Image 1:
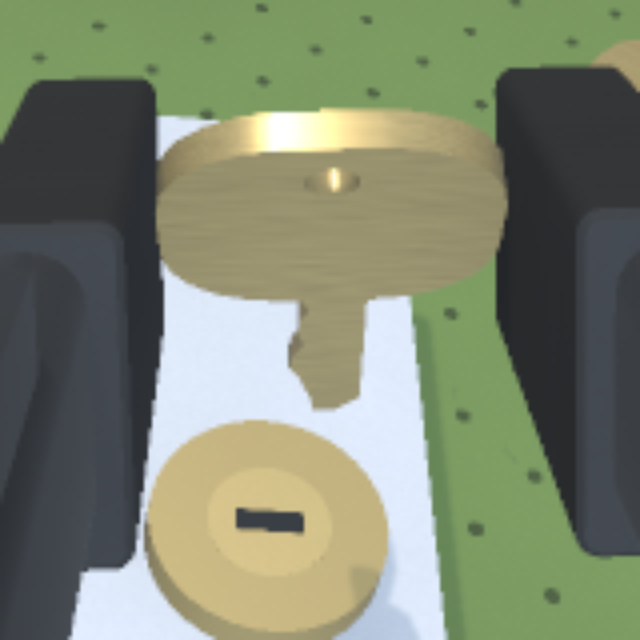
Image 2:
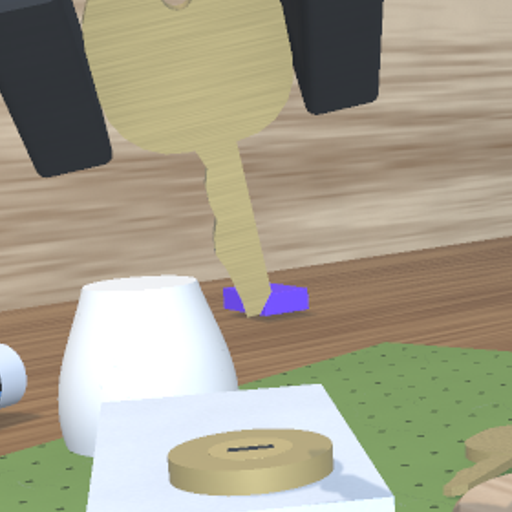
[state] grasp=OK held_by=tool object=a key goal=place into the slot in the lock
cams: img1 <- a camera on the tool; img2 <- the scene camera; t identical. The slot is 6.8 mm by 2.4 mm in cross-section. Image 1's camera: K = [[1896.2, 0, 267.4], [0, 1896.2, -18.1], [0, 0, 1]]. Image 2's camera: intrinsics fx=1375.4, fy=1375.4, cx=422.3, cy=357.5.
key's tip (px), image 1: (322, 399)
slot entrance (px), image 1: (269, 521)
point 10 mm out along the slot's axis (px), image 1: (286, 460)
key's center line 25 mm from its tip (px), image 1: (326, 289)
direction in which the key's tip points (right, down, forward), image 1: [0.01, 0.54, 0.84]
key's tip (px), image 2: (252, 312)
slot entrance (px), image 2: (250, 448)
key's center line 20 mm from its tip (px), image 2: (222, 185)
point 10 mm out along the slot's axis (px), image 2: (245, 382)
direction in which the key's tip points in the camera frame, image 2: [0.15, 0.86, 0.49]
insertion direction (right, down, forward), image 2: [0.05, 0.98, 0.19]
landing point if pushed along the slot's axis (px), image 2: (262, 447)
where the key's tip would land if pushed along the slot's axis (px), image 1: (287, 525)
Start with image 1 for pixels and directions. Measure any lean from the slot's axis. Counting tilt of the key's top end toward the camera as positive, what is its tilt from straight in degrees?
19°
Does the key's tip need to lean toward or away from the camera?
It needs to lean toward the camera.
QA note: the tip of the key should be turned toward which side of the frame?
Left
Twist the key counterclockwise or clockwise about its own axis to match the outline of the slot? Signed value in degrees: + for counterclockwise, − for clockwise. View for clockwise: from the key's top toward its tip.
-1
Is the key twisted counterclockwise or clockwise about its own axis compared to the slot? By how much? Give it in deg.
1° counterclockwise
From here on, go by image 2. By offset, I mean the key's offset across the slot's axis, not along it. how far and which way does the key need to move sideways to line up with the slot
1.8 mm left
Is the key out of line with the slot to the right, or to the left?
right
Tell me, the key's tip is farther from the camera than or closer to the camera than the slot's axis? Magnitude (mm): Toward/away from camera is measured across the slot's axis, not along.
0.2 mm closer
